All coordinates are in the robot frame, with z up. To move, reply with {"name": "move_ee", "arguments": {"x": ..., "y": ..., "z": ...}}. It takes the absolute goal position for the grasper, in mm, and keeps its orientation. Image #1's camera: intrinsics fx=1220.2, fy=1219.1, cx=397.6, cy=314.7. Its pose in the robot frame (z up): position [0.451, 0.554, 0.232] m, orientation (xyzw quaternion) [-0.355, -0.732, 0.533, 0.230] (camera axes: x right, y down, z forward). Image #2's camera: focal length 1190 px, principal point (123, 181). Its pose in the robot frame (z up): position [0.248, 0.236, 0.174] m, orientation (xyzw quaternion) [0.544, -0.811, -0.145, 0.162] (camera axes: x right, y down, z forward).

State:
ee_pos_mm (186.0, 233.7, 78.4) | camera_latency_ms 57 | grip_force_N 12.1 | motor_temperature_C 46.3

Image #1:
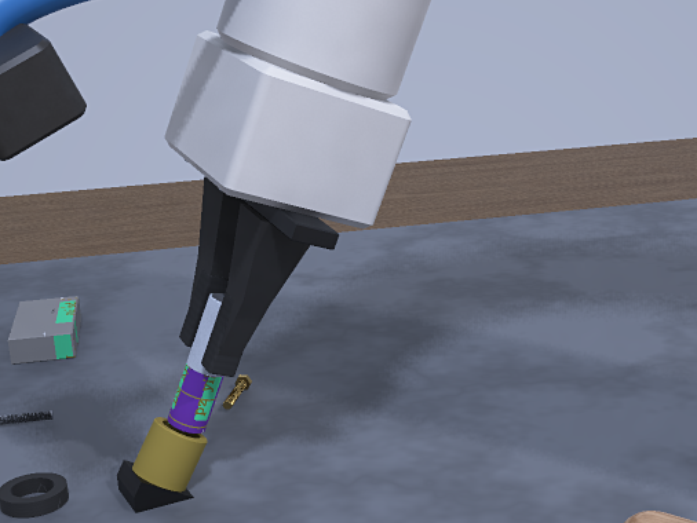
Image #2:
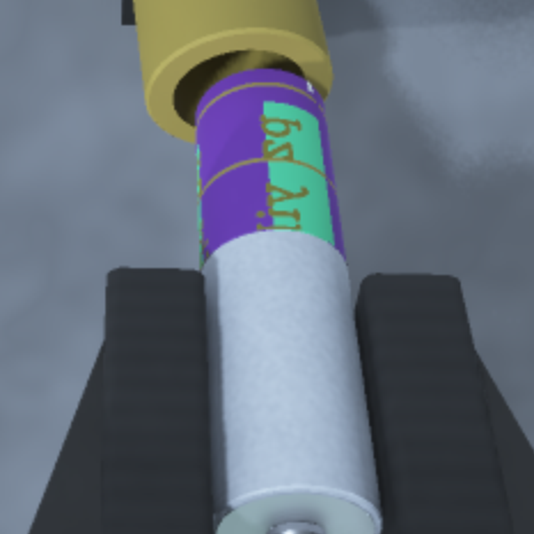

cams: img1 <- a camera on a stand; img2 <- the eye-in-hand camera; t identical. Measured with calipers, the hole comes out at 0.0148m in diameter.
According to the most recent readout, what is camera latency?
57 ms
